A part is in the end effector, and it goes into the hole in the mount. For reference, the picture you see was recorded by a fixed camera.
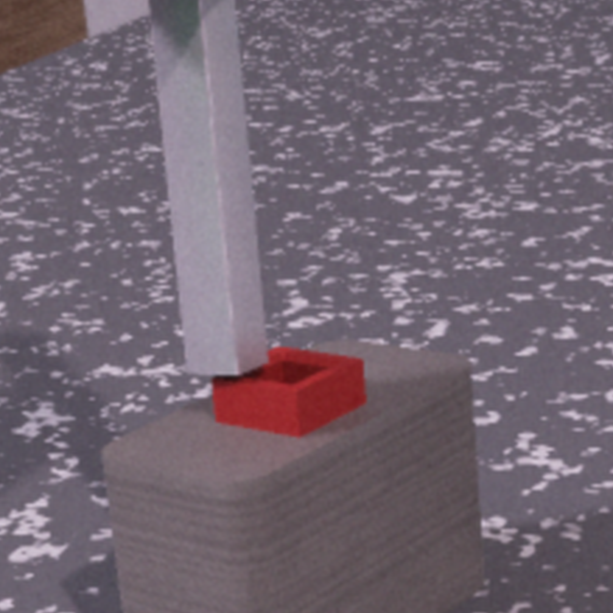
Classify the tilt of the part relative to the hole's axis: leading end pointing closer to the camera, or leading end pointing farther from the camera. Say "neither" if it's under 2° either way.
Closer
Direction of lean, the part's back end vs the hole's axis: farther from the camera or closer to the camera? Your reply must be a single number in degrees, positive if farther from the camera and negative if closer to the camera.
+6
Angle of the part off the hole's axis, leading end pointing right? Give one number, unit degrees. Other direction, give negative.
0
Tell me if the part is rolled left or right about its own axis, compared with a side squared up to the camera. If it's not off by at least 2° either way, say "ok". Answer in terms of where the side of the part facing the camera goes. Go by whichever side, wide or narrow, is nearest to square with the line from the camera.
Left
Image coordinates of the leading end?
(227, 367)
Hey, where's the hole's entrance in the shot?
(286, 368)
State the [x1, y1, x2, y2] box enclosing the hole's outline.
[240, 354, 333, 382]
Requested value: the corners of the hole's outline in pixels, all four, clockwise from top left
(240, 374), (281, 354), (333, 362), (292, 382)
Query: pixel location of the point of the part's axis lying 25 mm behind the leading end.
(212, 213)
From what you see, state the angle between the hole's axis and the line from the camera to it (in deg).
72
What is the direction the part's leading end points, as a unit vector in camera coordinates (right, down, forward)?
[0.11, 0.96, 0.26]
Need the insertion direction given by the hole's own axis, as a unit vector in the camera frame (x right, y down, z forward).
[0.12, 0.93, 0.35]
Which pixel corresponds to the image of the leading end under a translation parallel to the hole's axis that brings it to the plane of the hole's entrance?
(228, 374)
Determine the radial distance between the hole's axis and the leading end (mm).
9.4
